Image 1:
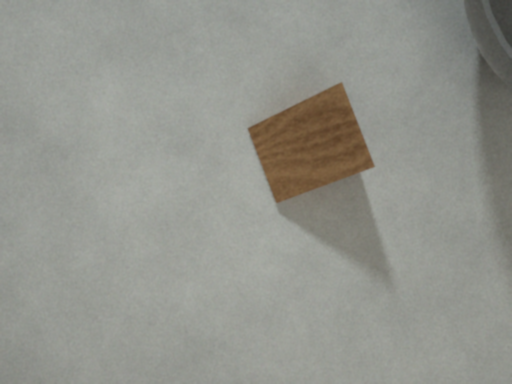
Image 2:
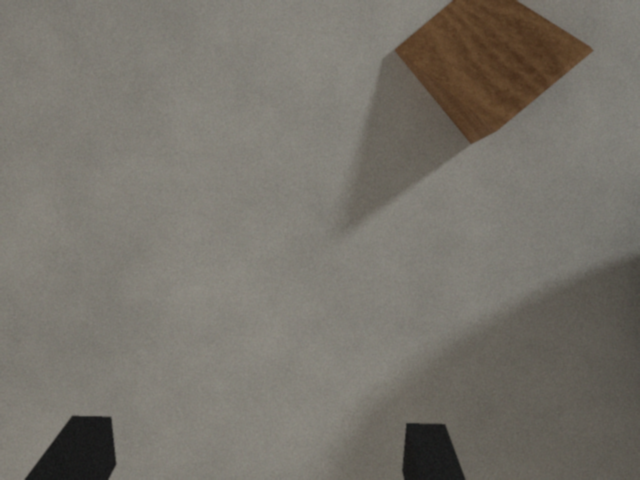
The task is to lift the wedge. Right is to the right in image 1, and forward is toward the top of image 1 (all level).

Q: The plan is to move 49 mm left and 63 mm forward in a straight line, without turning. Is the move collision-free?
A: Yes
